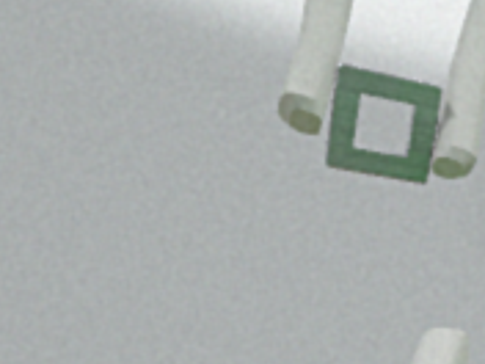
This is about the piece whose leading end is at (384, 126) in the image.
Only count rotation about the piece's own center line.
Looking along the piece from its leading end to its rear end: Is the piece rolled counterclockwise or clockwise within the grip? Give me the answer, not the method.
Counterclockwise

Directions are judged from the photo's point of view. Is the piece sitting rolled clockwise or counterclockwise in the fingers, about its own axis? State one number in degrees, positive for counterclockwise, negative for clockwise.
7

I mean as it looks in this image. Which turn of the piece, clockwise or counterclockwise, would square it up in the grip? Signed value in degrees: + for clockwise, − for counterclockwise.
7
